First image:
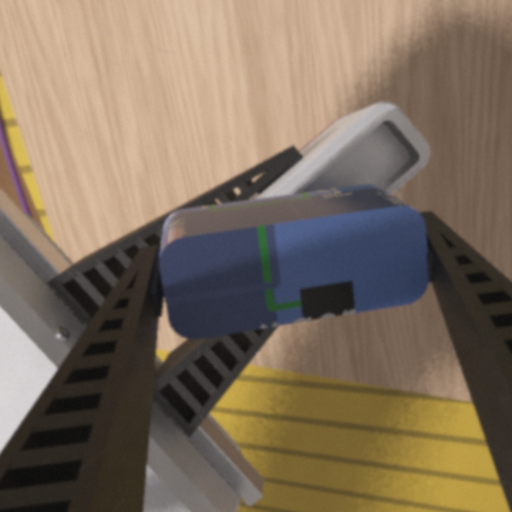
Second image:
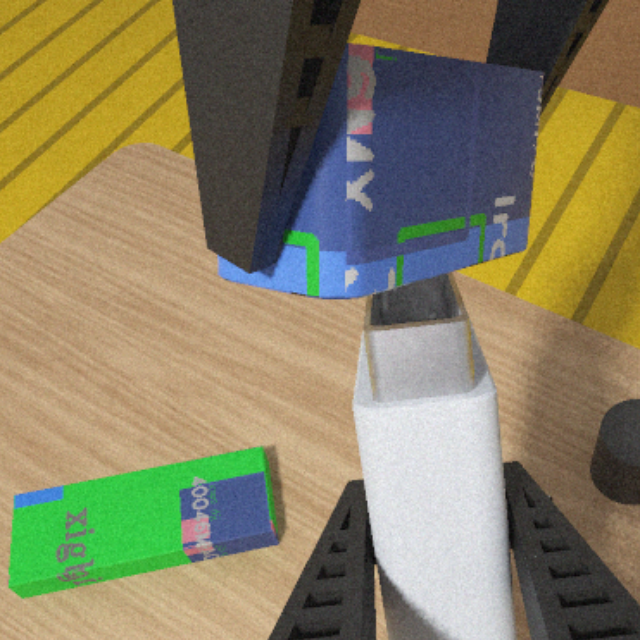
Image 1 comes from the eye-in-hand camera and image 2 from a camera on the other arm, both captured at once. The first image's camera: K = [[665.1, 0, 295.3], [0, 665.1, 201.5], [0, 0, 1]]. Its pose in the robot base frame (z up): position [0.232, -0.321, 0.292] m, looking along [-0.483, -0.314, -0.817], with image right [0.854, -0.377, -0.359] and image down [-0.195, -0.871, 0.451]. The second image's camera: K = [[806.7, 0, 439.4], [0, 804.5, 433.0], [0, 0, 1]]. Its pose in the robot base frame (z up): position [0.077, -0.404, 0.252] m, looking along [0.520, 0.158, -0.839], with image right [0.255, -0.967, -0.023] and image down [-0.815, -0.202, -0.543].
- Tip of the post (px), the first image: (342, 191)
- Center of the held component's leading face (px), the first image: (280, 239)
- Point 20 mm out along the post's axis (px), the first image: (356, 196)
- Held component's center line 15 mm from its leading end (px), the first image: (290, 257)
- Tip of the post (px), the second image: (412, 291)
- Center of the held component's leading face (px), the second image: (393, 260)
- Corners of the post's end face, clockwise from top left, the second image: (370, 271), (448, 262), (470, 320), (362, 333)
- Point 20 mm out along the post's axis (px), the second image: (397, 164)
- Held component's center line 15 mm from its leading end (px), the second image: (397, 145)
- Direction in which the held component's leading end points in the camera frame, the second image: [-0.06, 0.92, 0.38]
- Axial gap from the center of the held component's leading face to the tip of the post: 8.6 mm
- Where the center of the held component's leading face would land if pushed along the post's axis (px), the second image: (400, 320)
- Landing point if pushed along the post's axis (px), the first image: (278, 235)

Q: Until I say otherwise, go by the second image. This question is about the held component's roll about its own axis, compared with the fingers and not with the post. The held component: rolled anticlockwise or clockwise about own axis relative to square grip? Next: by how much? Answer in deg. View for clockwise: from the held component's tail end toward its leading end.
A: 1 degree clockwise

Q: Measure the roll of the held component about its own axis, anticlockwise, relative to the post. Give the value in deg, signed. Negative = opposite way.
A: -33

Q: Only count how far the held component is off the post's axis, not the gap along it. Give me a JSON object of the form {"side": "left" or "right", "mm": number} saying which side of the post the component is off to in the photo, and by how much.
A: {"side": "left", "mm": 2.3}

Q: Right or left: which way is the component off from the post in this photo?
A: It's off to the left.

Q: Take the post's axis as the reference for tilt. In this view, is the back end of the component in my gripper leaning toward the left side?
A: No

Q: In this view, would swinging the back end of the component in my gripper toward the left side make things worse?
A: No

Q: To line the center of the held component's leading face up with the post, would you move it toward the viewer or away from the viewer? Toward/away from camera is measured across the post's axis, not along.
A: Away

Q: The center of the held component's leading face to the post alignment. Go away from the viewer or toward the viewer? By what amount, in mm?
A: 18.7 mm away

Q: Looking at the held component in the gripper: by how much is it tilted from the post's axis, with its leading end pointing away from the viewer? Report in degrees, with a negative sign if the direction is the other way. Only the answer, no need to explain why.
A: 1
